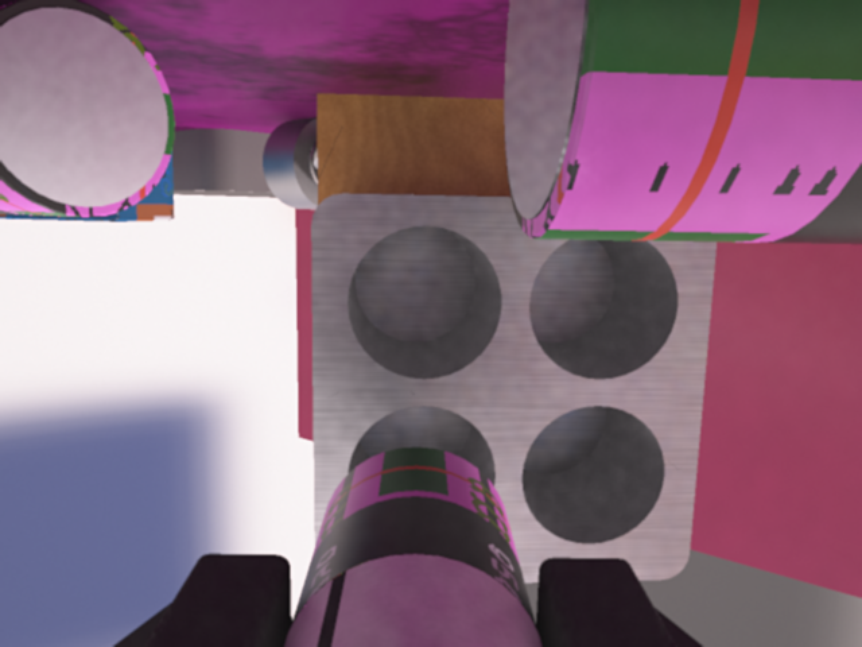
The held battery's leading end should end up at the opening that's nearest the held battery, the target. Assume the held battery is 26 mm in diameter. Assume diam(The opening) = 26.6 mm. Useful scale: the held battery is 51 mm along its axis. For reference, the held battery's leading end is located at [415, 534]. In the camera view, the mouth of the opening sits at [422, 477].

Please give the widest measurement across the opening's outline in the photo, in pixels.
148
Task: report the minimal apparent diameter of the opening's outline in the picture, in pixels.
139
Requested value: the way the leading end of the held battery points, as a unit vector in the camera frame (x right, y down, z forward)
[-0.01, -0.18, 0.98]
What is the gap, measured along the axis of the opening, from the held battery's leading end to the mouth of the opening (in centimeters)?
2.7
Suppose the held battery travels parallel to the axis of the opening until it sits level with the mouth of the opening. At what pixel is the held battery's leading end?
[408, 463]
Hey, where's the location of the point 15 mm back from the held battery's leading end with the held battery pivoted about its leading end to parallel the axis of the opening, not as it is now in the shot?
[421, 593]
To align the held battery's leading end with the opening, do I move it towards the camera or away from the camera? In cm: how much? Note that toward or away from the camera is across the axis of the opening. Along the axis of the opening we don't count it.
0.3 cm away
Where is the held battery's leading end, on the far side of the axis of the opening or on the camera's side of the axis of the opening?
Camera's side
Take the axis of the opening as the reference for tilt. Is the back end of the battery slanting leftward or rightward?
It slants leftward.
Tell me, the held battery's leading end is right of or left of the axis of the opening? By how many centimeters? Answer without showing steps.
0.2 cm left
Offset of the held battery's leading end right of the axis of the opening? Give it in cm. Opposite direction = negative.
-0.2
